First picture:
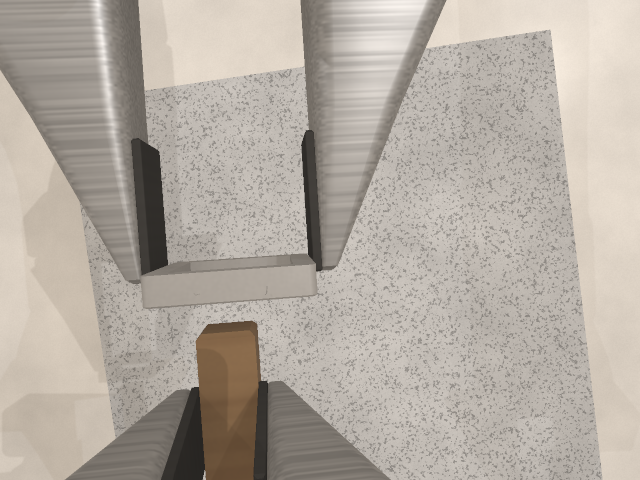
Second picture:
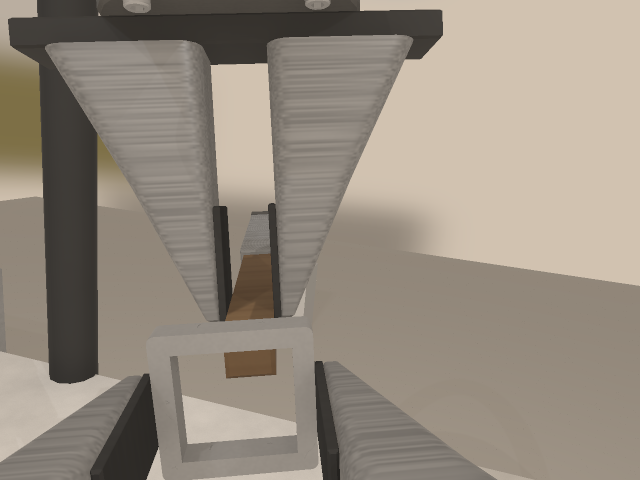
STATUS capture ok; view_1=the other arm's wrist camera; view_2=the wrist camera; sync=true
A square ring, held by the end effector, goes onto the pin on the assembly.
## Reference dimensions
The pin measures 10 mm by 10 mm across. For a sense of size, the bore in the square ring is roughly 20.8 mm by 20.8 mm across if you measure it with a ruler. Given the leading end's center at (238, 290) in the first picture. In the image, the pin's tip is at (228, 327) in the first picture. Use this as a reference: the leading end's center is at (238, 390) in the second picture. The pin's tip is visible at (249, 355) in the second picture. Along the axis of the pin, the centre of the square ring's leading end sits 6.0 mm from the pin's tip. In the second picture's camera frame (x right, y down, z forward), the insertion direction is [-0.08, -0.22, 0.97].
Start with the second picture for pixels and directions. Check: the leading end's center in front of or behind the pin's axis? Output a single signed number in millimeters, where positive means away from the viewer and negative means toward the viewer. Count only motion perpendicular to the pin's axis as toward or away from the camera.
+4.3

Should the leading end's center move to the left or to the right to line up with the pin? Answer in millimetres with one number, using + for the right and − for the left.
+1.1

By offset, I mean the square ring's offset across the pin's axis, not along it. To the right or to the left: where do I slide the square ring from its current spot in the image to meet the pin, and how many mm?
To the right, 1.1 mm

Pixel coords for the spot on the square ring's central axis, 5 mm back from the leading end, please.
(236, 405)

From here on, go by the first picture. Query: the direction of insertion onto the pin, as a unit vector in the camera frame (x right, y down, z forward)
[0.06, 1.00, 0.04]

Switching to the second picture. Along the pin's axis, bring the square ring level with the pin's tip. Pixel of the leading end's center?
(241, 374)

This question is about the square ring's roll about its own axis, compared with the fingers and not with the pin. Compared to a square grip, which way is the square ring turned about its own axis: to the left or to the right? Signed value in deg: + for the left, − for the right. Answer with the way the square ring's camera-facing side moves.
0

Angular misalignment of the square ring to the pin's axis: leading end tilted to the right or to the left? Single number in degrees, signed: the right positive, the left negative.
0

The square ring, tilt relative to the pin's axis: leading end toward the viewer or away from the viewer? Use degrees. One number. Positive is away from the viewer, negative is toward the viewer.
0

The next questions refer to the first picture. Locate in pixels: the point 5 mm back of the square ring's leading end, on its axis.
(236, 264)

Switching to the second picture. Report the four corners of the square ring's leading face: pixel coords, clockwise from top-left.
(152, 325), (310, 315), (316, 450), (169, 462)

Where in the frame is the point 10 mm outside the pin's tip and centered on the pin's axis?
(245, 381)

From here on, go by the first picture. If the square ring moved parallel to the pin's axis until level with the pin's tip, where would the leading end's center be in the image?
(240, 321)

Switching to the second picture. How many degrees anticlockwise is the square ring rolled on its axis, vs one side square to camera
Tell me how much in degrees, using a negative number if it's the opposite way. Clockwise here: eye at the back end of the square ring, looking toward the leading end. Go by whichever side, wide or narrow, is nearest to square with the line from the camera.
+12

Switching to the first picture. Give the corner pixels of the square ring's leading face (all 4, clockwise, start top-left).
(140, 309), (177, 286), (307, 276), (318, 296)

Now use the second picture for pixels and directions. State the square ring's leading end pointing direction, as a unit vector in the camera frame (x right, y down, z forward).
[-0.08, -0.22, 0.97]

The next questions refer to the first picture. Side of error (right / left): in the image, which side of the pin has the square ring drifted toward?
Right

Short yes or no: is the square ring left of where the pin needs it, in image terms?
No
